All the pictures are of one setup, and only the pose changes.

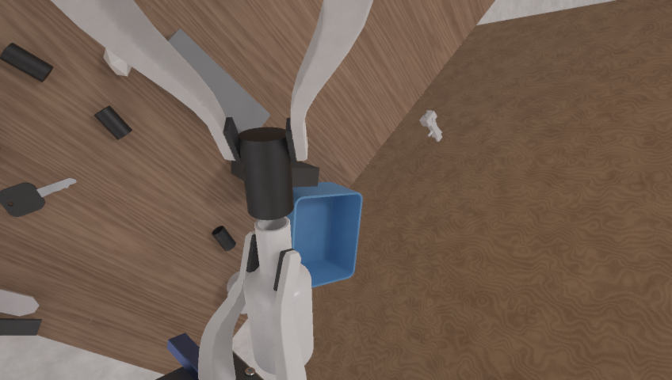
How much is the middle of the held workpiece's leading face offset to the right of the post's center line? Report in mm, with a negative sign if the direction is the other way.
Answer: 0.0

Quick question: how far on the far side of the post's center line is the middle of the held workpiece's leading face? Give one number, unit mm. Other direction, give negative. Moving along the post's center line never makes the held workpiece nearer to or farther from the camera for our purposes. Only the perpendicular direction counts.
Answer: 0.0

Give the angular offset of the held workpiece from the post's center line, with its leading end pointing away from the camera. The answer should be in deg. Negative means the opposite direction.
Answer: 0.0
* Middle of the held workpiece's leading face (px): (271, 208)
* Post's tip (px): (272, 222)
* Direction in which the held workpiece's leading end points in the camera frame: [-0.01, 0.89, 0.45]

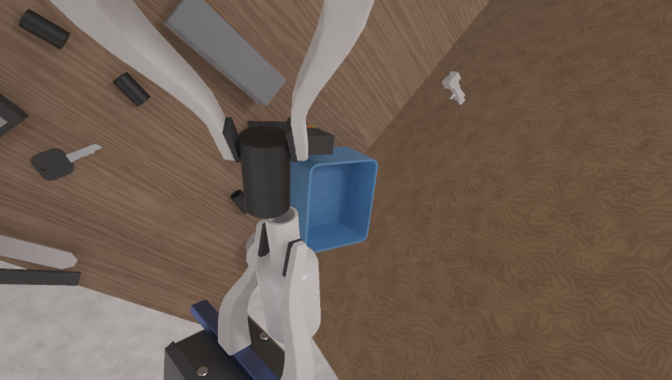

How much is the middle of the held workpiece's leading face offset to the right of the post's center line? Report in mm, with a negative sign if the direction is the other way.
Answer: -4.2

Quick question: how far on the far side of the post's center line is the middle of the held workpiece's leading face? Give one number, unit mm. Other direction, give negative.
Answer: -2.2

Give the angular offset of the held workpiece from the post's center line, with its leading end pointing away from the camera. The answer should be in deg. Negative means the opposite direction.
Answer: 1.7
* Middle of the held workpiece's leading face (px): (267, 205)
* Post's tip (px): (281, 214)
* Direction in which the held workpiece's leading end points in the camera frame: [-0.08, 0.81, 0.57]

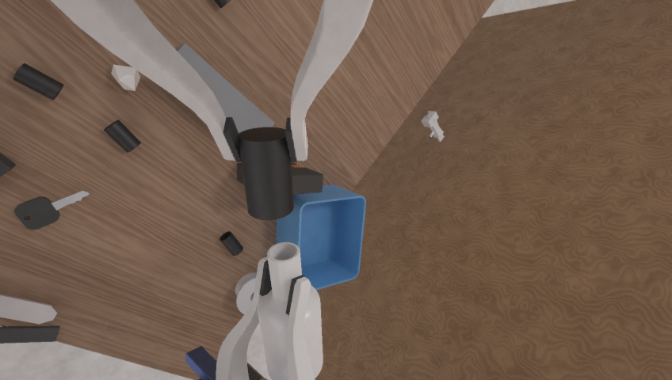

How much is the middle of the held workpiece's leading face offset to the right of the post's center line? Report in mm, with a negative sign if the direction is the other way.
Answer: -2.7

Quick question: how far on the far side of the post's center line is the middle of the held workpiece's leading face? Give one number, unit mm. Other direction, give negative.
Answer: -1.4

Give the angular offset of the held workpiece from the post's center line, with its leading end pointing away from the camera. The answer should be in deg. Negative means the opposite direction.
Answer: -1.0
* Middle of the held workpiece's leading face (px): (271, 208)
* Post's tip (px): (283, 251)
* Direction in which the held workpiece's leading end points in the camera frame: [-0.01, 0.89, 0.45]

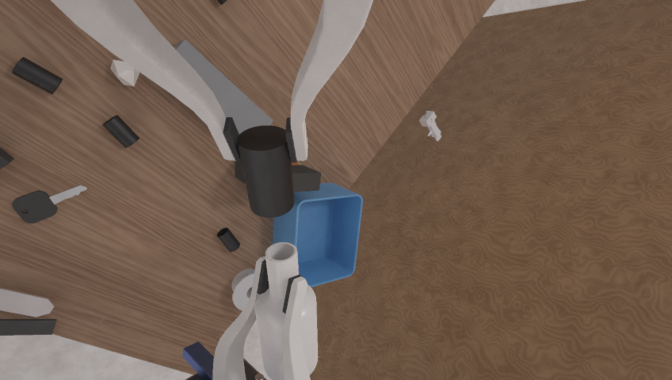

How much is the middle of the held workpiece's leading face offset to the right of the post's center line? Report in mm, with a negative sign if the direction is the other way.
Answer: -1.5

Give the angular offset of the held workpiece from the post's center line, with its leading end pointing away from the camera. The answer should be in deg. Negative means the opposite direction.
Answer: 10.3
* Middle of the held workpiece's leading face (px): (272, 203)
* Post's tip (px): (281, 251)
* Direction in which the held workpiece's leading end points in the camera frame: [-0.01, 0.78, 0.63]
